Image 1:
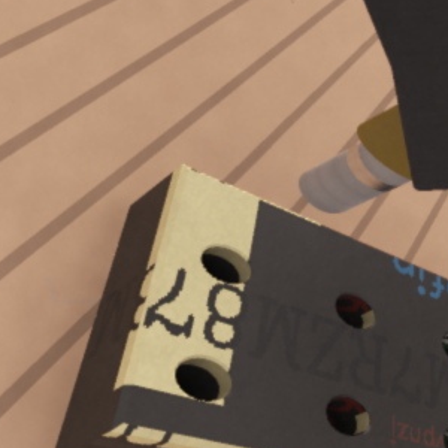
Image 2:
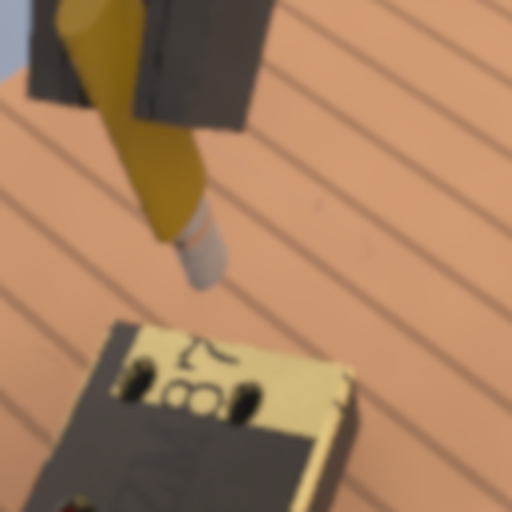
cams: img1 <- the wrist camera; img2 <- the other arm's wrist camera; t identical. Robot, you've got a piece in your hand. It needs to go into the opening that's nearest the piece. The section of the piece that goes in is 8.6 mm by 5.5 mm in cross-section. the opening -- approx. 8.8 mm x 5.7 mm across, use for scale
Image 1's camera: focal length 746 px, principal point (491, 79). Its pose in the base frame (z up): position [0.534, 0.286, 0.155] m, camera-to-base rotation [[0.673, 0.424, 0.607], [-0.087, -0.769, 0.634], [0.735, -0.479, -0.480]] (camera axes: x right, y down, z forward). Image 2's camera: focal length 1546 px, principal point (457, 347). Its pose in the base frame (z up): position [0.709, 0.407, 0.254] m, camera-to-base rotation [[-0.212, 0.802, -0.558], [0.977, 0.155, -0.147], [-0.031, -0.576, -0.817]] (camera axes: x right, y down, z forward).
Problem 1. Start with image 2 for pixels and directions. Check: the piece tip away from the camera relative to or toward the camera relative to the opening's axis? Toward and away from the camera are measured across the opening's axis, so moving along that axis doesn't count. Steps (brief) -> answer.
Image 2: leading end at (208, 267), opening at (243, 401)
Image 1: leading end at (322, 192), opening at (227, 264)
Let g be the gap along the axis, d the offset away from image 2's camera, and s the offset to the right in image 2
s ≈ 0.1 mm
In image 2 it looks 19.5 mm out along the axis: 0.57 g + 0.82 d = 19.5
In image 1 it looks 14.6 mm out along the axis: 0.62 g - 0.76 d + 0.22 s = 14.6
Solving: g = 28.4 mm, d = 4.0 mm
Answer: Away
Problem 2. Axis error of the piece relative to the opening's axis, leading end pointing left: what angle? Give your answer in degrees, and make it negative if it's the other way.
-5
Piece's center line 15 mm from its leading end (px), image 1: (402, 154)
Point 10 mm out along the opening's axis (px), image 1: (265, 240)
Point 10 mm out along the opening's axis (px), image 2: (233, 365)
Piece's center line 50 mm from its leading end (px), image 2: (98, 6)
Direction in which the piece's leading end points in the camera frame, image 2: [0.12, 0.55, 0.82]
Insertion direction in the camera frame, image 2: [0.03, 0.58, 0.82]
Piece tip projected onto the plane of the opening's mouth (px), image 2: (238, 380)
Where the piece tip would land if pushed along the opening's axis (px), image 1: (204, 269)
